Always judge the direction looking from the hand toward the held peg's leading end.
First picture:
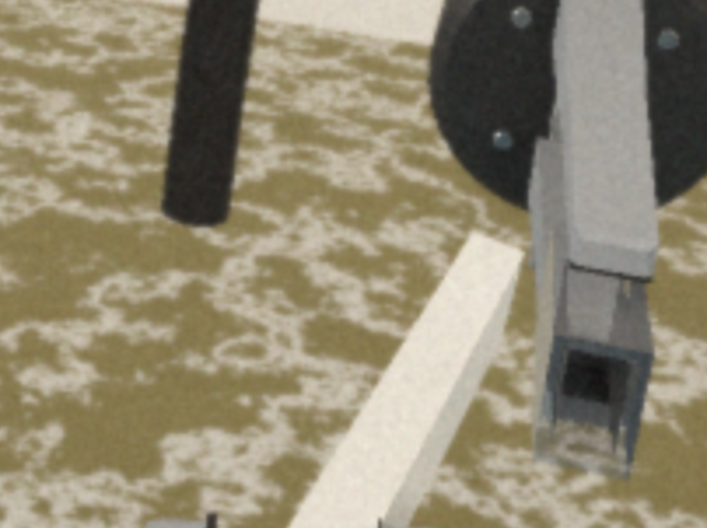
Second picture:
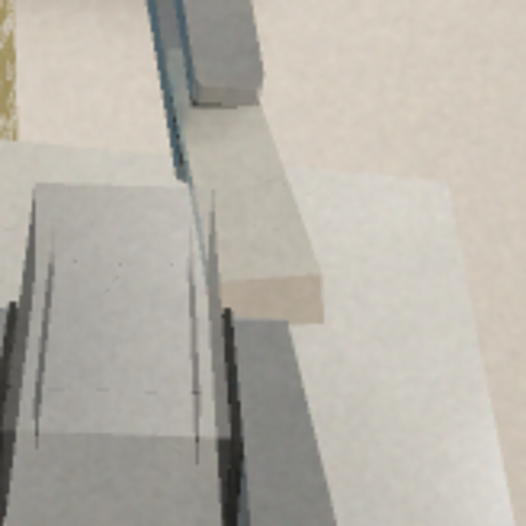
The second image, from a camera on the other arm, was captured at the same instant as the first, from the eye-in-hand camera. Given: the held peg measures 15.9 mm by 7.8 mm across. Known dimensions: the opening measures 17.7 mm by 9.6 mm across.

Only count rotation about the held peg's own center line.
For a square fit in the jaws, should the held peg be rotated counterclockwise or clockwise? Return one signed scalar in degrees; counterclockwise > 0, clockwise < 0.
8.6
